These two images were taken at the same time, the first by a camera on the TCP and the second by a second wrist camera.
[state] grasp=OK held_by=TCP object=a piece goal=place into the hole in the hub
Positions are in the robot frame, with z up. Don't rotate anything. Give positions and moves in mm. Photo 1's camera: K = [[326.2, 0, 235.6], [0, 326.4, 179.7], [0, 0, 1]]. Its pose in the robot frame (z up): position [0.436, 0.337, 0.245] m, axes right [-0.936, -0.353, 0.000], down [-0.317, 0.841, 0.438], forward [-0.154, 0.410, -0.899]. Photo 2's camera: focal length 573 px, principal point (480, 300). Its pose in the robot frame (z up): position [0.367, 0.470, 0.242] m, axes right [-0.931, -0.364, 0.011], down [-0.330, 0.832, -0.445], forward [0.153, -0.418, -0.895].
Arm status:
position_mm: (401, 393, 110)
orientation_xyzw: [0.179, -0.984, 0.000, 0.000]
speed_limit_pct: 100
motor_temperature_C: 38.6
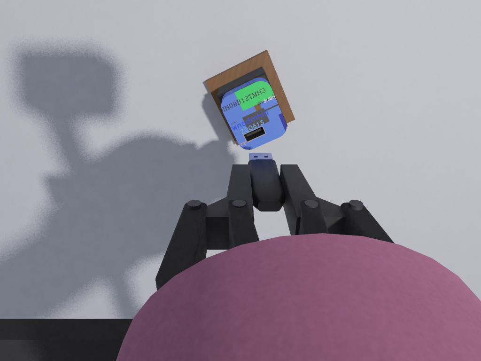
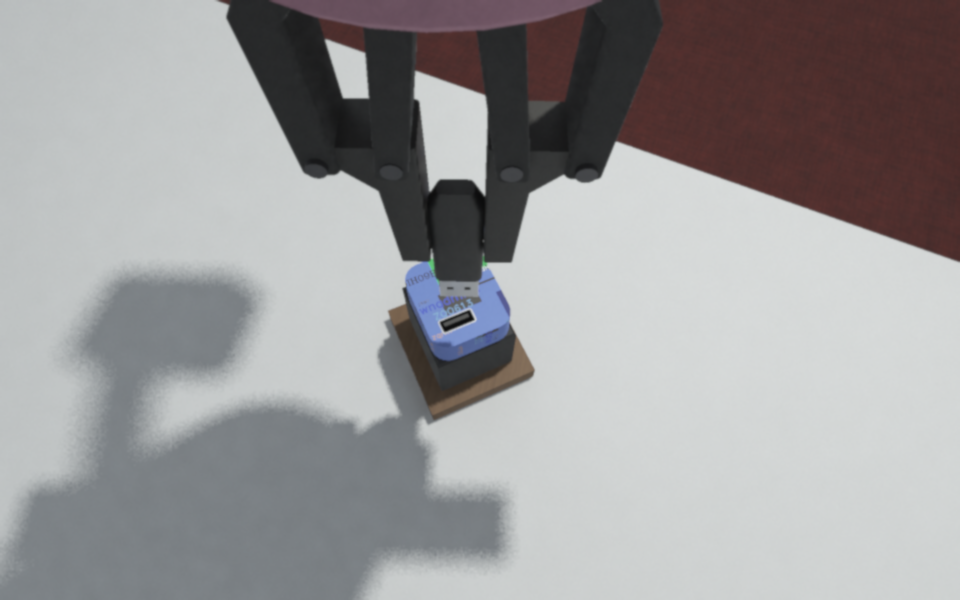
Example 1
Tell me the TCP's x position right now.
401
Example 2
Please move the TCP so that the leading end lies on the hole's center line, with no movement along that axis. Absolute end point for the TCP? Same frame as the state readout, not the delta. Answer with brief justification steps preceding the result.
Now at (401, 393, 110)
Move by (2, -2, 0)
x: 401 + 2 = 403
y: 393 - 2 = 391
z: 110 + 0 = 110
Answer: (403, 391, 110)
